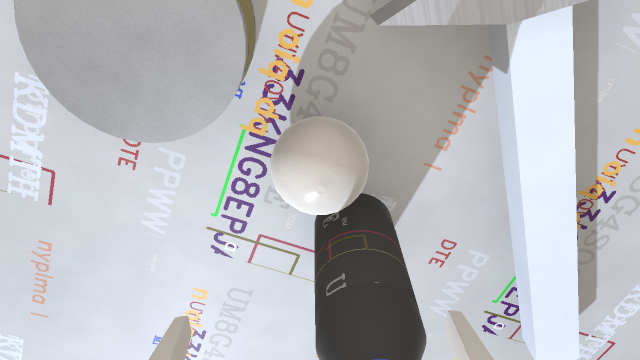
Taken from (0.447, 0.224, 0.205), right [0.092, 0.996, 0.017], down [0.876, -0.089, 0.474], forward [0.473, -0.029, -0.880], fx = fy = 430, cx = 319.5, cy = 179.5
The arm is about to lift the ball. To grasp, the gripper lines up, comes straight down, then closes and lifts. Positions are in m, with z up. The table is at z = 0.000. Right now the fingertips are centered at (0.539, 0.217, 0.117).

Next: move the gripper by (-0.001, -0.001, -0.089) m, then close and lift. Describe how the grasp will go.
It's held firmly, and lifts cleanly.

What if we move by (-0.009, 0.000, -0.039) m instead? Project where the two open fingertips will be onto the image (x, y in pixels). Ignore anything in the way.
(211, 219) and (417, 215)

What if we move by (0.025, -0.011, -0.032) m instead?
(196, 307) and (389, 303)

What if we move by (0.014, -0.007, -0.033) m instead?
(202, 283) and (400, 279)
